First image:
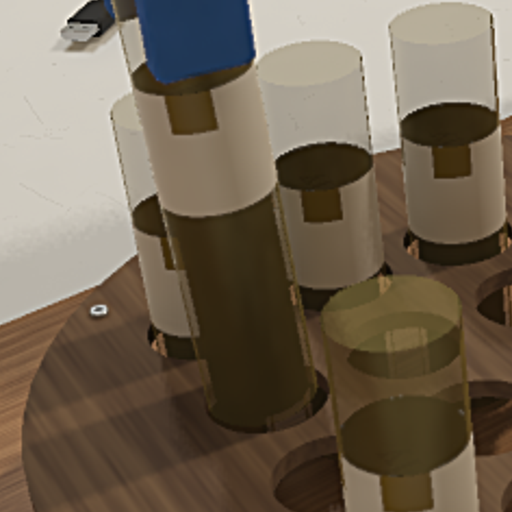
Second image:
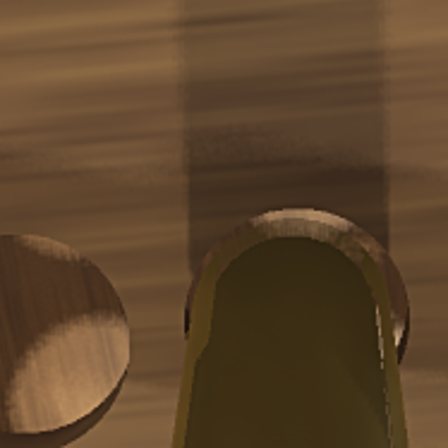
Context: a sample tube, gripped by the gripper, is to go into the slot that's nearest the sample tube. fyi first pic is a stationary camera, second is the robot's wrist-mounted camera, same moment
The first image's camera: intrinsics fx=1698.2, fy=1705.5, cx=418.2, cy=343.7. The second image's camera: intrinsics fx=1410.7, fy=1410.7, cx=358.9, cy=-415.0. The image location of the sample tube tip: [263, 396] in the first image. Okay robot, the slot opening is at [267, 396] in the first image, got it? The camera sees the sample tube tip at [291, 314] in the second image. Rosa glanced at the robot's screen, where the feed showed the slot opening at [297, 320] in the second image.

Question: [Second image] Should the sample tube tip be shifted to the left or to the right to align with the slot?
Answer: Right

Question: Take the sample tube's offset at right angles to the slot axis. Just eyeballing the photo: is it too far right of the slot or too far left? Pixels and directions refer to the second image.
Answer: It's too far left.

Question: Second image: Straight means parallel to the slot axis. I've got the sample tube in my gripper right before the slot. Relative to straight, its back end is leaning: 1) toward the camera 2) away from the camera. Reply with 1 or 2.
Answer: 1

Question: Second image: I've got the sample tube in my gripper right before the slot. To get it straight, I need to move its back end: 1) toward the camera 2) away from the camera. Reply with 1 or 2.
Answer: 2

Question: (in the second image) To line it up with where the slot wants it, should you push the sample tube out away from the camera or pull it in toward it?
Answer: Push out

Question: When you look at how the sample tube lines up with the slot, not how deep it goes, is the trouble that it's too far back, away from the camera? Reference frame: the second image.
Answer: No
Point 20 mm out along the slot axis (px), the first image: [255, 326]
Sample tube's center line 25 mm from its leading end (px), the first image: [244, 309]
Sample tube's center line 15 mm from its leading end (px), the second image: [290, 375]
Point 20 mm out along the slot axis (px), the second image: [292, 410]
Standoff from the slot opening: 1 mm
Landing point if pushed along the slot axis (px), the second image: [291, 311]
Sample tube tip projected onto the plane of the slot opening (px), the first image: [263, 398]

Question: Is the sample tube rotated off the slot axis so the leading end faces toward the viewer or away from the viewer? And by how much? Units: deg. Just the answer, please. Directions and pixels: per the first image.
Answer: 1° toward
